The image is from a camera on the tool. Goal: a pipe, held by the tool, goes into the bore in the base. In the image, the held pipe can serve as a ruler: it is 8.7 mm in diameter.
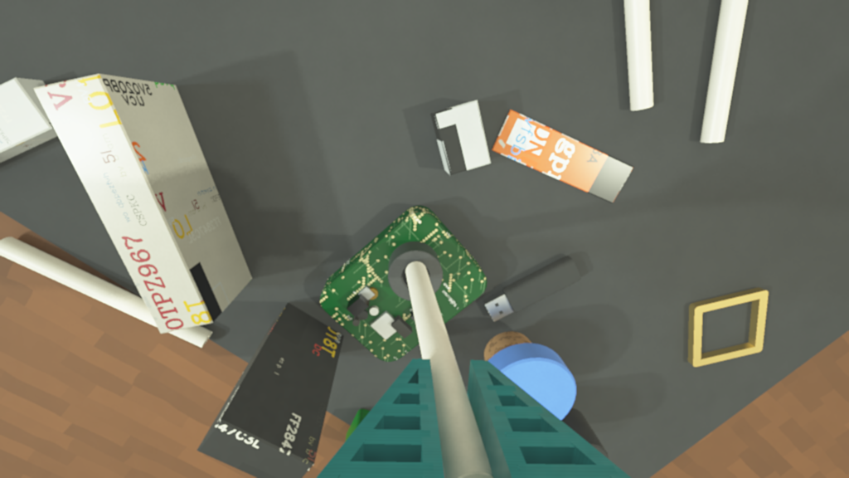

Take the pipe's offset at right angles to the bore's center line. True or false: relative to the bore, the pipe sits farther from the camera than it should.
False

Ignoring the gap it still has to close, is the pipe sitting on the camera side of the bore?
Yes

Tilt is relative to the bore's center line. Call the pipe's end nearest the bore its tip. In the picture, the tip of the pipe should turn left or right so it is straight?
right

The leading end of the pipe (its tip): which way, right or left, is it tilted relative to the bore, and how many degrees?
Left, 3°

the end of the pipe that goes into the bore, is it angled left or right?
left
